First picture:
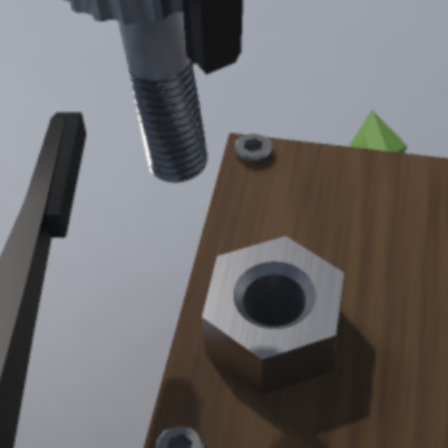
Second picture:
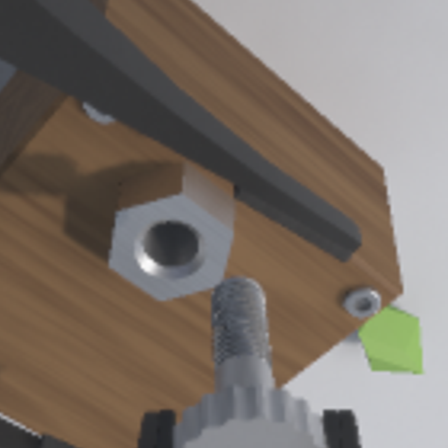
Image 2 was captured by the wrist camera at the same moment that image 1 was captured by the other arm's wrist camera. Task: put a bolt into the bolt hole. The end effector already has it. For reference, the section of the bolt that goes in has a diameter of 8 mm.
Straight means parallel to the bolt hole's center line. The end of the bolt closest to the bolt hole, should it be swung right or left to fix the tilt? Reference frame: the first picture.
It should be swung left.
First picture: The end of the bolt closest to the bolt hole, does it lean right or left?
It leans right.
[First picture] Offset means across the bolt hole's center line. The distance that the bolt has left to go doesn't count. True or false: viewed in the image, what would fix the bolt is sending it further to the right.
True
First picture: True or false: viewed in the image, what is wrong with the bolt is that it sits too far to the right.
False
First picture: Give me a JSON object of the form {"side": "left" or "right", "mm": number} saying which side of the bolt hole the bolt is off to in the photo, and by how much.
{"side": "left", "mm": 13}
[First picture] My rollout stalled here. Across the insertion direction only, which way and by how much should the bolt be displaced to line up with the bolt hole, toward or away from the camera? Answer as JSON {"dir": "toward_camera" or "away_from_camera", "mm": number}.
{"dir": "toward_camera", "mm": 6}
